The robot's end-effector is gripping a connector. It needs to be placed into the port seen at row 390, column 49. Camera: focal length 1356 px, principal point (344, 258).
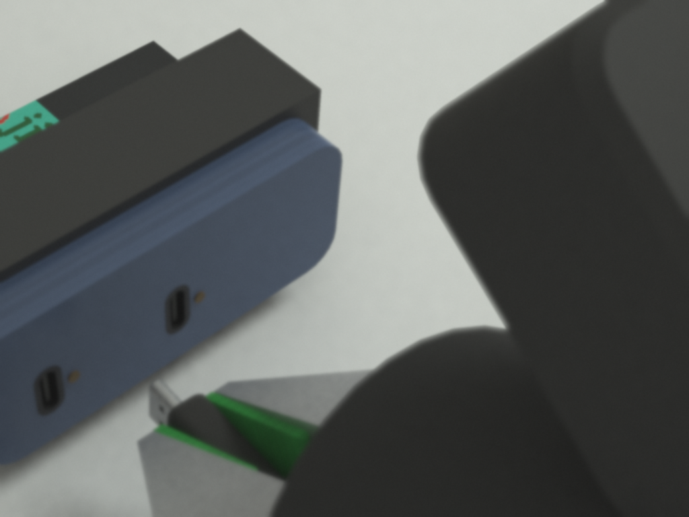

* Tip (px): (155, 397)
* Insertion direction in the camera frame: [-0.69, -0.57, 0.45]
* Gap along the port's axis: 11.4 mm
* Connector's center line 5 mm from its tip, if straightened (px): (176, 419)
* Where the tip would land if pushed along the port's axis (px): (107, 350)
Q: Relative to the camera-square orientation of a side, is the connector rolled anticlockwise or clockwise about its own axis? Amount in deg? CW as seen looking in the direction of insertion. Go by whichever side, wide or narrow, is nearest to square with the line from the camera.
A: Clockwise, 24°
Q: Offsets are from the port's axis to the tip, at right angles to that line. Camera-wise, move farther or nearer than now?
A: Nearer
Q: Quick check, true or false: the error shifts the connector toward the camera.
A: False
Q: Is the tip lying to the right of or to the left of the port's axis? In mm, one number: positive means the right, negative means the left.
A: 10.1
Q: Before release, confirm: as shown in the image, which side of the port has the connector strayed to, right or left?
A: Right
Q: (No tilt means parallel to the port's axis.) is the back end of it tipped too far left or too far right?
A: left
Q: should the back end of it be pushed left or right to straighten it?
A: right
